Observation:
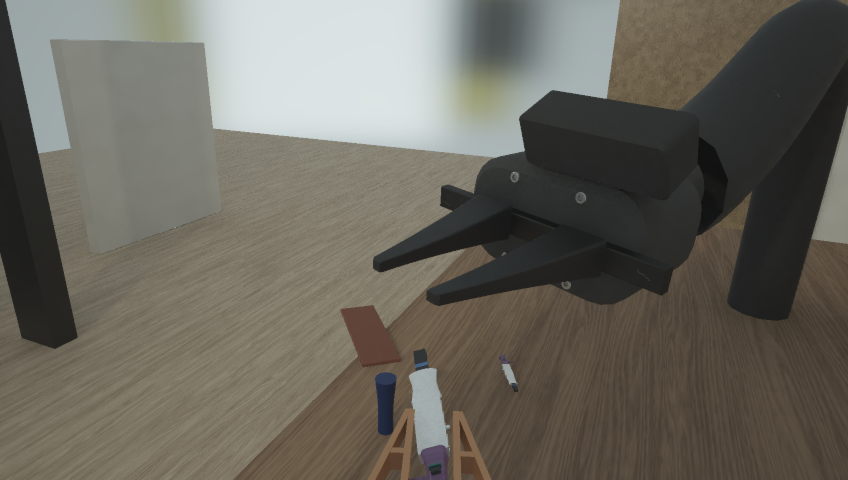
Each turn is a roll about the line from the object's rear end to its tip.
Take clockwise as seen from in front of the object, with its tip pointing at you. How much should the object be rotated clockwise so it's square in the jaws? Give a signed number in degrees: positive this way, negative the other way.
-15

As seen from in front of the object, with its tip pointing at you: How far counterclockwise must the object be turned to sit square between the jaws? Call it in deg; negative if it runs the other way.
15

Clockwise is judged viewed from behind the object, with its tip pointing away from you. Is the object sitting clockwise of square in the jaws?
No
